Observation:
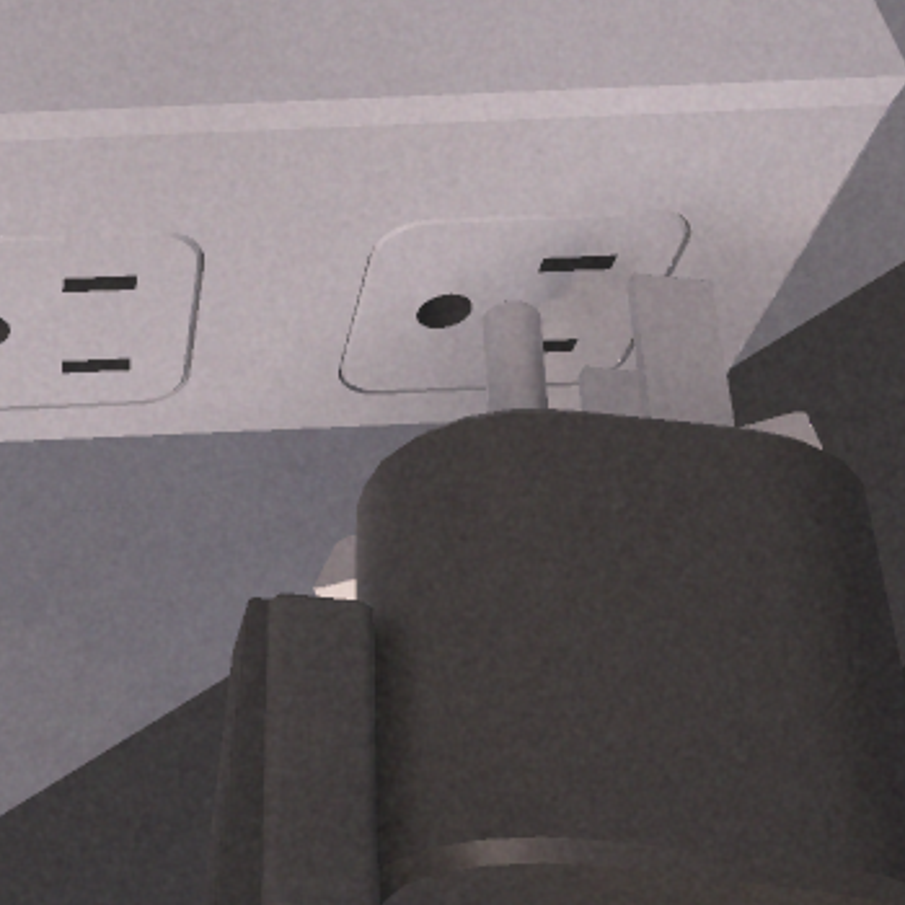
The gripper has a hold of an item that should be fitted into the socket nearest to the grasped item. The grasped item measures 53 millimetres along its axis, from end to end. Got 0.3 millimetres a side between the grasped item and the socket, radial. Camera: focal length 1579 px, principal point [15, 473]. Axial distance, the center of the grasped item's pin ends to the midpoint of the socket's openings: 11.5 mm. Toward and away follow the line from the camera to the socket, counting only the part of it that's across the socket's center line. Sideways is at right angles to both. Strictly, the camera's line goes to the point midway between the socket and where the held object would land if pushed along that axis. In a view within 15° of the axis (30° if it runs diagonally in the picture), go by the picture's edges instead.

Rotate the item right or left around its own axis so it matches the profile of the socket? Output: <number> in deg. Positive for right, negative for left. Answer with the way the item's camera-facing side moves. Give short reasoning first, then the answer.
Across its leading end, its midline runs from [483, 312] to [677, 331]
Matched to the socket, that would run from [482, 313] to [678, 329]
So it's rolled about 2° right
Final answer: -2
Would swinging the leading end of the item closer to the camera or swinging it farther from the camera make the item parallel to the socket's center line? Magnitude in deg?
4 deg closer
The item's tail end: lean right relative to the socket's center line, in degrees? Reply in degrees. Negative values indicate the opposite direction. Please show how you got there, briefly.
Leading end at [580, 321]
30 mm back along its center line: [611, 634]
If it were straight, that would be at [673, 637]
The difference has a component of 59.2 px left
At about 14.16 px/mm, that's 59.2 / 14.16 = 4.2 mm
Its tail end leans asin(4.2 / 30) = 8° that way, so its leading end points right
Final answer: -8
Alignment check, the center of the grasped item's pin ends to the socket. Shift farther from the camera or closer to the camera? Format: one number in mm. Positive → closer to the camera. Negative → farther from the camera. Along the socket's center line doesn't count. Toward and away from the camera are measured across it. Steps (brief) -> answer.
Leading end at [580, 321], socket at [505, 308]
Gap along the axis ≈ 11.5 mm
Pushed straight in, it lands at [550, 219]
Its miss has a component of 73.0 px closer to the camera
Scale that way ≈ 6.46 px/mm
Offset = 73.0 / 6.46 = 11.3 mm
Final answer: -11.3
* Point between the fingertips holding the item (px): [612, 664]
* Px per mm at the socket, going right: 11.0
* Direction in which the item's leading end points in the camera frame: [0.11, -0.83, 0.54]
